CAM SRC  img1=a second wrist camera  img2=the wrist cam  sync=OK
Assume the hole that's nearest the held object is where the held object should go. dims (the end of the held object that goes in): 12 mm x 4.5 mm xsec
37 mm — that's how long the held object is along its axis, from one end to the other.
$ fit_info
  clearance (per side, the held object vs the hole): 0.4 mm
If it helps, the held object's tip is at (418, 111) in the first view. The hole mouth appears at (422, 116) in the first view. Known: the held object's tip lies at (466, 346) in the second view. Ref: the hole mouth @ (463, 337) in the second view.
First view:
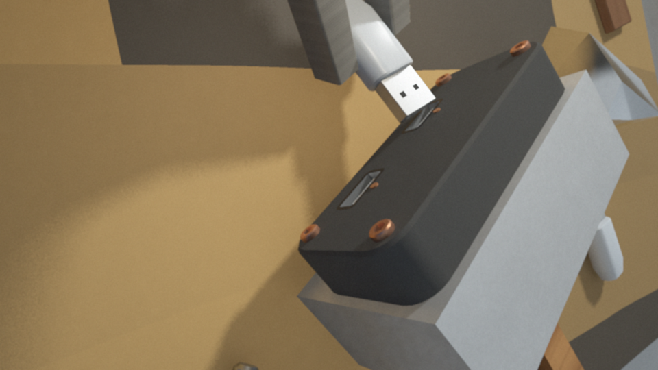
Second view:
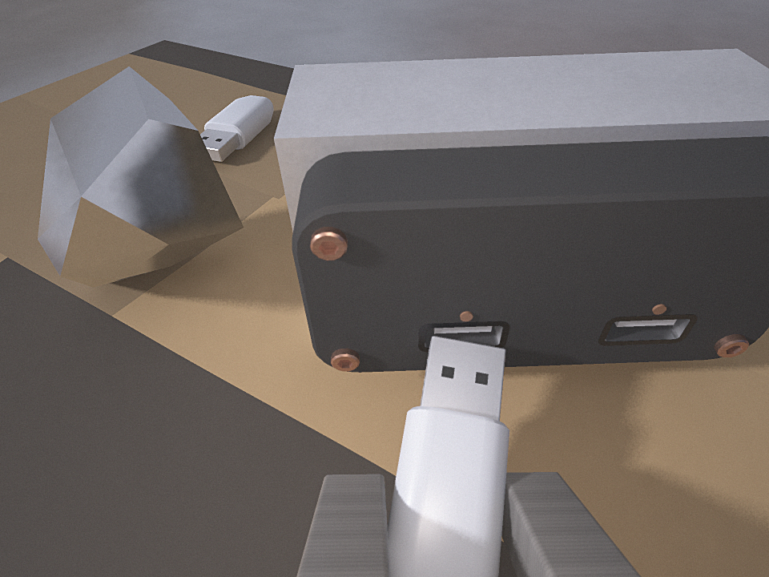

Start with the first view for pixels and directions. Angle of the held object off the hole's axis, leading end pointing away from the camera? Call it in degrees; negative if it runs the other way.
-22

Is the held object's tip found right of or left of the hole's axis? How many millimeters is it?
0.2 mm left

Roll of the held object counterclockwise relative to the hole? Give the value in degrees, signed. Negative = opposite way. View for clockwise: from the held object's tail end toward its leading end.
-3

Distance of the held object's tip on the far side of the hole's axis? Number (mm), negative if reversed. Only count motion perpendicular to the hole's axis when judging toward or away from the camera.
-0.2

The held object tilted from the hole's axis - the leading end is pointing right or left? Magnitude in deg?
3° right
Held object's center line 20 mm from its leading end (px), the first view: (375, 54)
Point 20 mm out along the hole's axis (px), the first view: (382, 55)
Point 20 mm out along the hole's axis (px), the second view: (483, 449)
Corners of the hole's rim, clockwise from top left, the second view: (425, 328), (503, 325), (498, 345), (424, 348)
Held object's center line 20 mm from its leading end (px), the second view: (451, 473)
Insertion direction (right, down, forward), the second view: [-0.02, -0.70, 0.71]
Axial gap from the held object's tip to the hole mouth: 2.0 mm
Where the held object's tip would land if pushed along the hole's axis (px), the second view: (465, 337)
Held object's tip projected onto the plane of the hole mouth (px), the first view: (421, 116)

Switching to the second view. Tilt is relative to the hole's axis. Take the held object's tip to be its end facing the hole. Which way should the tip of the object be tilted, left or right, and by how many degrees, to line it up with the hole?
Left, 16 degrees

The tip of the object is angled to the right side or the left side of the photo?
It is angled to the right side.
